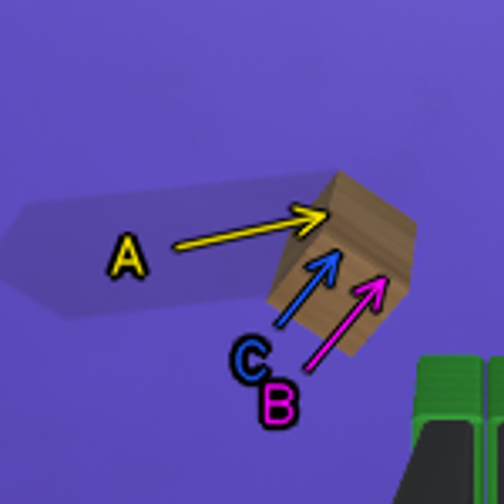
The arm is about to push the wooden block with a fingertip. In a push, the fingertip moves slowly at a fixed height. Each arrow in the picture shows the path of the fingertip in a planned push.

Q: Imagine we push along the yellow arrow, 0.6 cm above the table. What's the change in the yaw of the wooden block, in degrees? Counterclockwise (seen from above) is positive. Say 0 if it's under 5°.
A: -16
